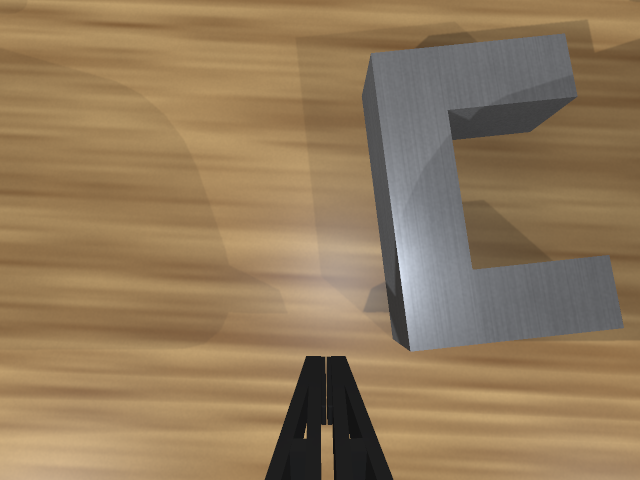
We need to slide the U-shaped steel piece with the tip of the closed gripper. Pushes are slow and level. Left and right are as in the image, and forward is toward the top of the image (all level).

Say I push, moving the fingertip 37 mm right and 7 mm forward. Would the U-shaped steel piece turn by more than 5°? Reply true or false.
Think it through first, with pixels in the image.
The push goes from (325, 364) to (484, 334).
In the image, it goes mostly right.
The center of mass is at (456, 197). Projected to the push's height, it's at (465, 190).
The push's line passes below the center of mass.
Pushing right, below the center of mass, turns it counterclockwise.
Answer: true
